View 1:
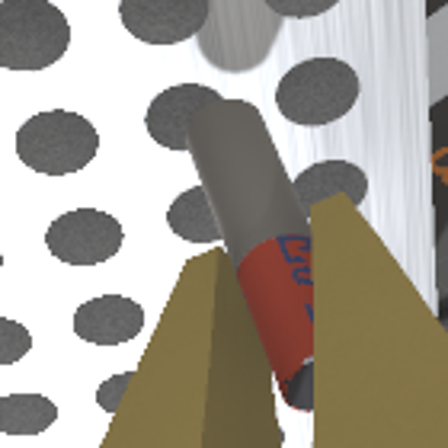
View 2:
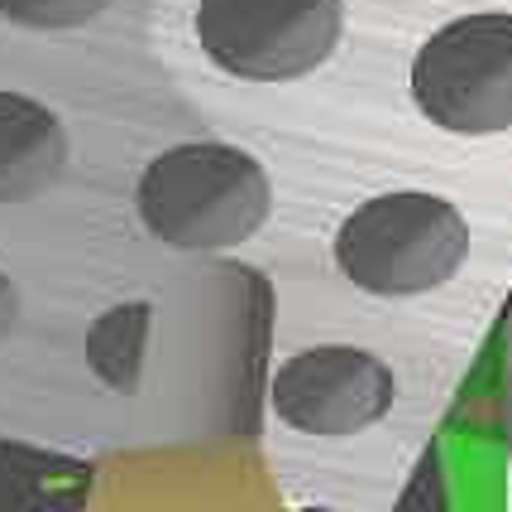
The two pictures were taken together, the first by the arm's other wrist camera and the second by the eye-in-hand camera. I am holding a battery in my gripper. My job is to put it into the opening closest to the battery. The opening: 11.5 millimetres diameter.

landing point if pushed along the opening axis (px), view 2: [215, 243]
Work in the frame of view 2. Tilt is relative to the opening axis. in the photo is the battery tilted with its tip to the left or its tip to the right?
right
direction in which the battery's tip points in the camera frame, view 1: [-0.24, -0.71, 0.66]
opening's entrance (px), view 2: [203, 197]
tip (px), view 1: [223, 128]
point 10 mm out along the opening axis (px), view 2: [202, 274]
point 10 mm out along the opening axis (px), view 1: [195, 165]
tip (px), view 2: [215, 295]
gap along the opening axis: 0.0068 m
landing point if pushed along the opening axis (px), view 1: [216, 97]
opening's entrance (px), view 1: [186, 117]
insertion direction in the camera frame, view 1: [-0.11, -0.70, 0.70]
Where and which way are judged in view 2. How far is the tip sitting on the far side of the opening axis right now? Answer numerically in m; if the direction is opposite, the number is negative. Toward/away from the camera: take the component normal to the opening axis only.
0.0050
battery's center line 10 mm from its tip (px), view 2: [203, 384]
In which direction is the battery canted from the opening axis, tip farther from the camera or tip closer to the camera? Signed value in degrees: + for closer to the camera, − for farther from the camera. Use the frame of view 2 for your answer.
6
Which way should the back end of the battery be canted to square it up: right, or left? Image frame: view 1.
It should be canted left.
